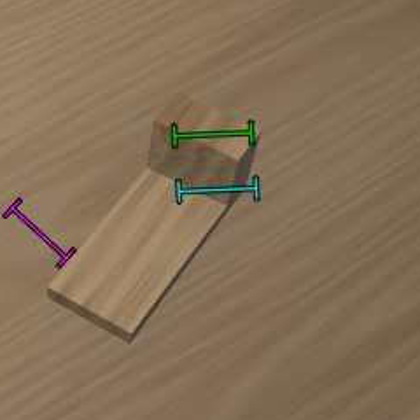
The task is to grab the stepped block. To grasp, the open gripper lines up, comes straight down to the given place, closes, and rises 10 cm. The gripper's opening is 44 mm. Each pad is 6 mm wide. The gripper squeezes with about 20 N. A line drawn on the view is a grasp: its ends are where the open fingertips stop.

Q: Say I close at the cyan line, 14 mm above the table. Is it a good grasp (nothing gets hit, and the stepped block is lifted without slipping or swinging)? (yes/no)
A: no
